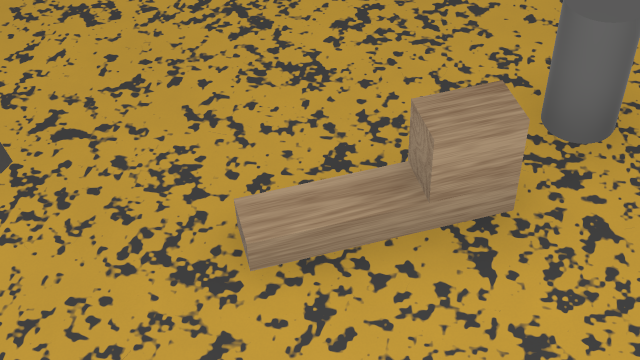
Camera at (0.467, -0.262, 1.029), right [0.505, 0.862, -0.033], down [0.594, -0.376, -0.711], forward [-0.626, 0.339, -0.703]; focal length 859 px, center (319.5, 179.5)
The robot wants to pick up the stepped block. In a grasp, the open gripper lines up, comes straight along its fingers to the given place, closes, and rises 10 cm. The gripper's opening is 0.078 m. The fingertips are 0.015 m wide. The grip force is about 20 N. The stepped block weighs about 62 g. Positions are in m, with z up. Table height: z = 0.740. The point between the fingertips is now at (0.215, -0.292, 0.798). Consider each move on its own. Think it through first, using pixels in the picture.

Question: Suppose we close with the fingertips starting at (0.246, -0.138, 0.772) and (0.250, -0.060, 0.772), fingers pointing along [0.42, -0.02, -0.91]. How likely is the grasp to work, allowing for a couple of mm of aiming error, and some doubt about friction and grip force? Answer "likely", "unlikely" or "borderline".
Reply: Open fingertips: (329, 190) and (483, 129)
Their height above the table: 0.032 m
Way in: a finger hits the stepped block at (483, 84).
Answer: unlikely

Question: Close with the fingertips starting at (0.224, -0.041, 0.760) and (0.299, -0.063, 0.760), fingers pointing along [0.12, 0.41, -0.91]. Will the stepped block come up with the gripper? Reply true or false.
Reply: Open fingertips: (478, 105) and (548, 220)
Their height above the table: 0.020 m
Way in: clear.
The fingers overlap it by 0.042 m from their tips.
Width at the pads: 0.027 m
Once gripped, the pads press on it head-on.
Weight: about 62 g
Center of mass: (412, 179)
The pads can hold that.
Answer: true

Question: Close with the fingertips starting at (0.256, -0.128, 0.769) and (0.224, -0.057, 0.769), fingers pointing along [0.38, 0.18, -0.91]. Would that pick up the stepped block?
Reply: Open fingertips: (362, 202) and (452, 101)
Their height above the table: 0.029 m
Way in: clear.
The fingers overlap it by 0.022 m from their tips.
They meet a corner or a slope.
That's too steep for friction to hold.
Answer: No.
